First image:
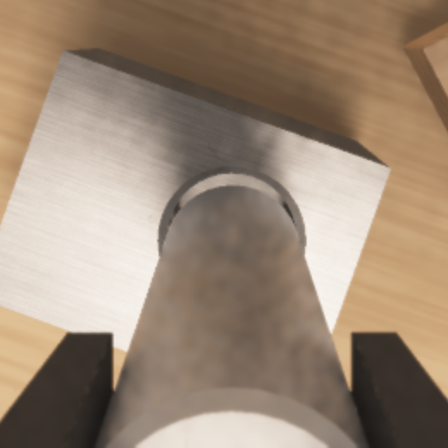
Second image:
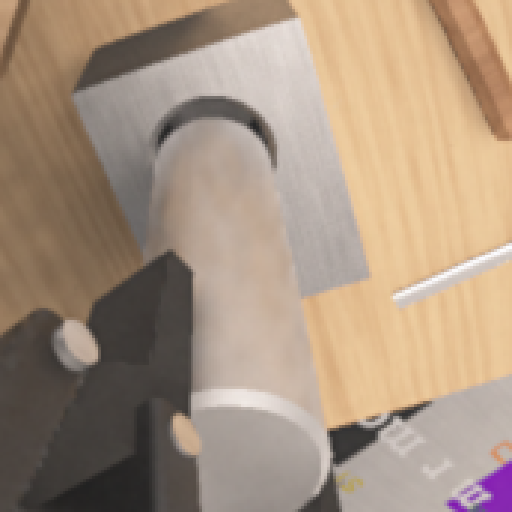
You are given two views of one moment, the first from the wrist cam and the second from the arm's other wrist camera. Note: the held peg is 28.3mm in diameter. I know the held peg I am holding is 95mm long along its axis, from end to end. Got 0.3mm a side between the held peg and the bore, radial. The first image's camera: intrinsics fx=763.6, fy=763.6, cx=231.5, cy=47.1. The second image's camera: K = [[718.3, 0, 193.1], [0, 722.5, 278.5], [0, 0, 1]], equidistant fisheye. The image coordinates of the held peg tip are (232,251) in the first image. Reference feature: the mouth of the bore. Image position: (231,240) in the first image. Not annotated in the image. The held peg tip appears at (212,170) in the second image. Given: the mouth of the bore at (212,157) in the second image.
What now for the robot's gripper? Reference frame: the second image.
It's lined up and straight, so slide it straight in.
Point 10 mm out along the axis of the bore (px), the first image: (231,253)
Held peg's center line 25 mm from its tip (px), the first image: (232,290)
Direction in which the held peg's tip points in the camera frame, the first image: [0.00, -0.01, 1.00]
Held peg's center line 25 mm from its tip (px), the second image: (215,220)
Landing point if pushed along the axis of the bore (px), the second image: (212,157)
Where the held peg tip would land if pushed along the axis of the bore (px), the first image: (232,240)
